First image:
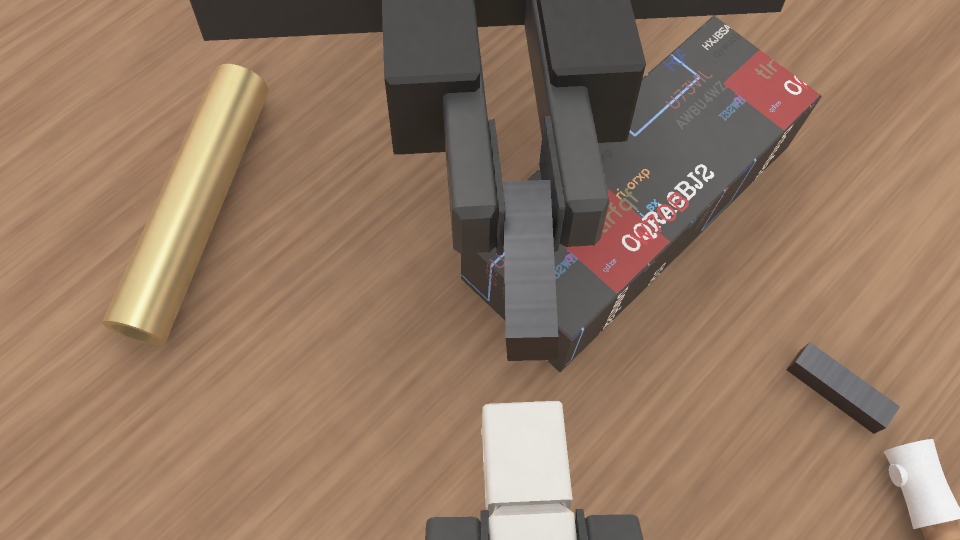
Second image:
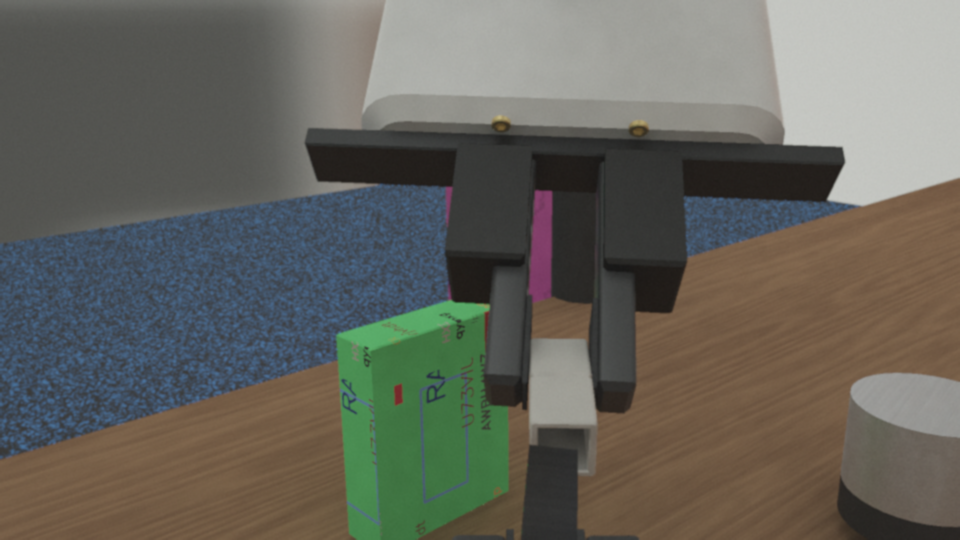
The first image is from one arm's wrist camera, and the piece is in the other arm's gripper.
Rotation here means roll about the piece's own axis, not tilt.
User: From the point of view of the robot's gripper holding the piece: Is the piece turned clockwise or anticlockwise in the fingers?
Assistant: clockwise
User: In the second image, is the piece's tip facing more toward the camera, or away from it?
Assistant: away
